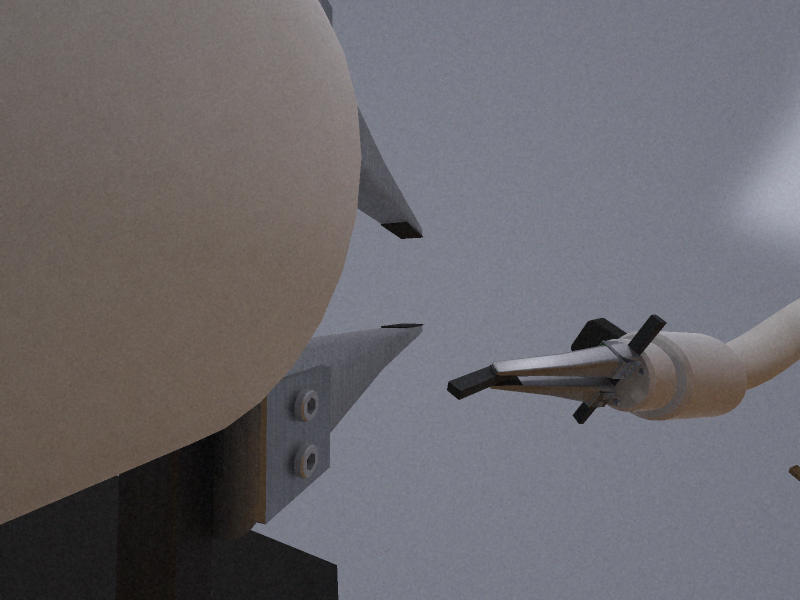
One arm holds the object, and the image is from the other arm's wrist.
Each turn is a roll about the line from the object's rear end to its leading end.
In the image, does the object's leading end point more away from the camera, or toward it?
toward
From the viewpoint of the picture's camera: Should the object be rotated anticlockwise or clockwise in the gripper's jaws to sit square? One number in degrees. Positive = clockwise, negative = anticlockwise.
13
